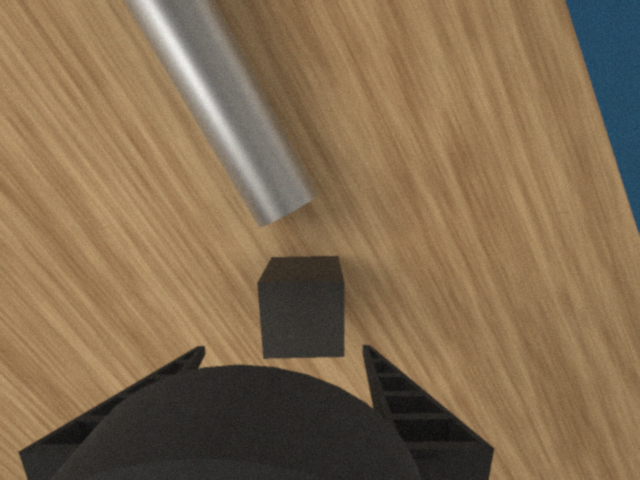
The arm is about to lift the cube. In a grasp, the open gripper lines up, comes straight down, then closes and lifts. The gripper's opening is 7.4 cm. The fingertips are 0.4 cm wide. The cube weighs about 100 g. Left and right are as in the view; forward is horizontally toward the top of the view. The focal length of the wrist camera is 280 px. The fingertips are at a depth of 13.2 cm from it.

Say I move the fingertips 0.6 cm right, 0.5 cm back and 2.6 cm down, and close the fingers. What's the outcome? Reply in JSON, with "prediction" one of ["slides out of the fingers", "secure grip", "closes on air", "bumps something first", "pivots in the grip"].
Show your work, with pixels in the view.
Open fingertips: [235, 330] and [366, 329]
Their height above the table: 5.1 cm
Way in: clear.
Between the pads: nothing. They close 0.3 cm short of it.
Answer: {"prediction": "closes on air"}
